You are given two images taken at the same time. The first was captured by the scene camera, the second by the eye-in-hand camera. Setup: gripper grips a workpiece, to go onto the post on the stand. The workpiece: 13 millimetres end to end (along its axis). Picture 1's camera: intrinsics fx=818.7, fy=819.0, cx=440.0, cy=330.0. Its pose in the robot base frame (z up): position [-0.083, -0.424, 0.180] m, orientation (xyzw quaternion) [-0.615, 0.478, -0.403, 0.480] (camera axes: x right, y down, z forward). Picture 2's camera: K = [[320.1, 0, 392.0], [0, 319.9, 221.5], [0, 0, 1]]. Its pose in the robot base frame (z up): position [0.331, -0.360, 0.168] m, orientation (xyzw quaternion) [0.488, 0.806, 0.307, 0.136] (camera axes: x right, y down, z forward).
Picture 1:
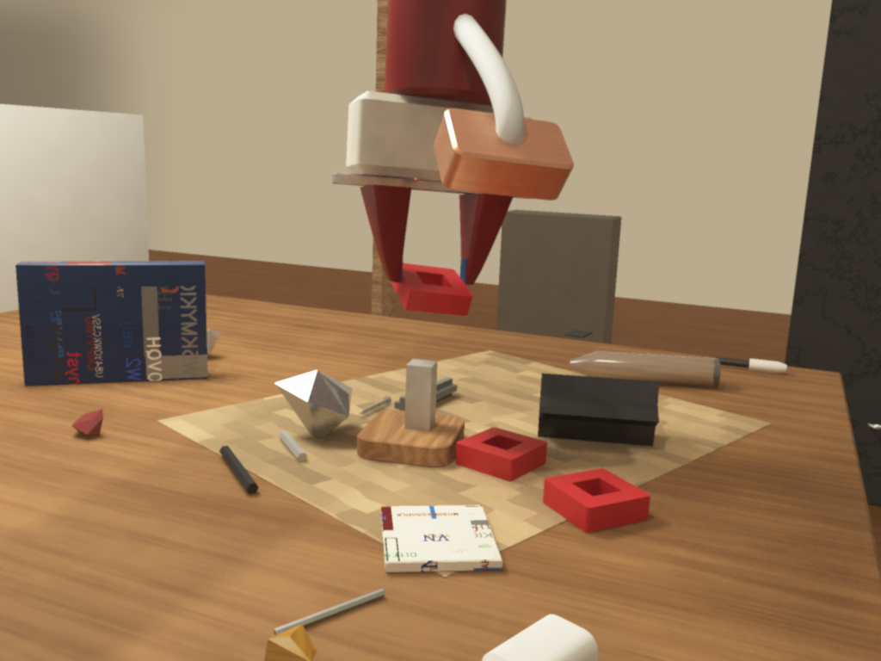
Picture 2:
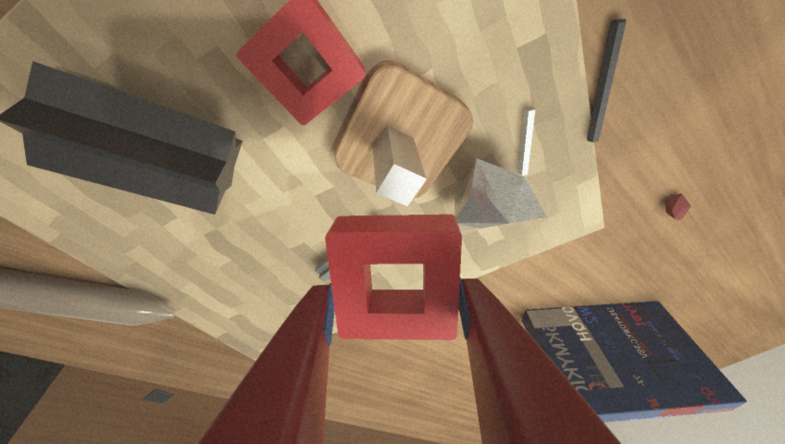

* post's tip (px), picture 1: (422, 363)
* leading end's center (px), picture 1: (428, 298)
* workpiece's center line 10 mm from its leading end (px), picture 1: (432, 284)
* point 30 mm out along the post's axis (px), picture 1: (423, 314)
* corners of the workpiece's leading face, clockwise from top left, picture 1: (390, 281), (449, 287), (468, 316), (405, 310)
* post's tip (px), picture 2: (401, 186)
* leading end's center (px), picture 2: (396, 267)
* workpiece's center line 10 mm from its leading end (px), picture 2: (395, 283)
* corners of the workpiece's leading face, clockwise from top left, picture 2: (334, 215), (456, 213), (452, 313), (346, 313)
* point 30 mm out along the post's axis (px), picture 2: (409, 232)
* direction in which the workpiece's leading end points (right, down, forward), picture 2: [0.06, -0.39, 0.92]
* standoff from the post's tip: 38.2 mm
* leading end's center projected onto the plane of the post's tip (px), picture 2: (388, 203)
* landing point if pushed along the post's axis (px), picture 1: (426, 359)
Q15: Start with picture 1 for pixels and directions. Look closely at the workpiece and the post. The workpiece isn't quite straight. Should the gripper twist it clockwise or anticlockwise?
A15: clockwise
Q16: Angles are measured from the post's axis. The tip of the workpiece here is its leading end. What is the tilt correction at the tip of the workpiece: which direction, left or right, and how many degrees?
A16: Right, 11.9°
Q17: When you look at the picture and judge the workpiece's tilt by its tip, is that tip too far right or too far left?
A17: The tip is too far left.
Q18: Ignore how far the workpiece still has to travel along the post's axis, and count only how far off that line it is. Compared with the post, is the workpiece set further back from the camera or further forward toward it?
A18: Further back
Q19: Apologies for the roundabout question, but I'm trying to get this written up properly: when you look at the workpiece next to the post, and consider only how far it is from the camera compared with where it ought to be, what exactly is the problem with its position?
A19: It's too far from the camera
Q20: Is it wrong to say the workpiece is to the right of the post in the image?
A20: No
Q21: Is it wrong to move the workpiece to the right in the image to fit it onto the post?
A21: Yes
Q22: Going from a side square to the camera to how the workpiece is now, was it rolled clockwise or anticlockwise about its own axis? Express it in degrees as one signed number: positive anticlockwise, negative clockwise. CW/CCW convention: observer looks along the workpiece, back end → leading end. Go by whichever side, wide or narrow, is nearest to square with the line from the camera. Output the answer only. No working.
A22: +22.0
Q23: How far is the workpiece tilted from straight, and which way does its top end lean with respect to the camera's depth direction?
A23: 13.4 degrees, top end toward the camera
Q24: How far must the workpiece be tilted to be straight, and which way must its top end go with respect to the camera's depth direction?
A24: 13.4 degrees, top end away from the camera
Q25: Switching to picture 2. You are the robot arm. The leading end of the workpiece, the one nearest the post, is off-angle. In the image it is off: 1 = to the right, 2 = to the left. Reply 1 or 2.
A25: 1
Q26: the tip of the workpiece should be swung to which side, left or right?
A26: left
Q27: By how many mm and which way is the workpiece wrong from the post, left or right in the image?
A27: 6.4 mm left
